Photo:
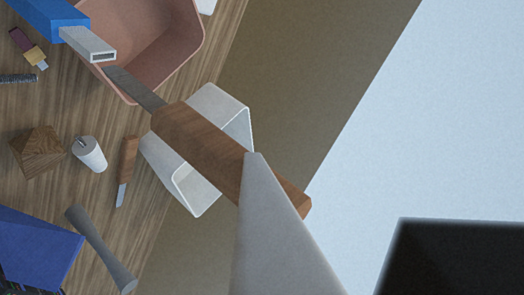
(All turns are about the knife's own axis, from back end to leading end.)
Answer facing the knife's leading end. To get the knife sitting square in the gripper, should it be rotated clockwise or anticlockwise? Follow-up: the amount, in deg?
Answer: Anticlockwise, 2°
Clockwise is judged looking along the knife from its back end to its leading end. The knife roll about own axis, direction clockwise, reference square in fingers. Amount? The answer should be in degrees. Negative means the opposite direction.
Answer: -2
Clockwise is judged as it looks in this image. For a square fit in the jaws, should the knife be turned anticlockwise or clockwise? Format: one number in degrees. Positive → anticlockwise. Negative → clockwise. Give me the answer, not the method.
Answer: -2
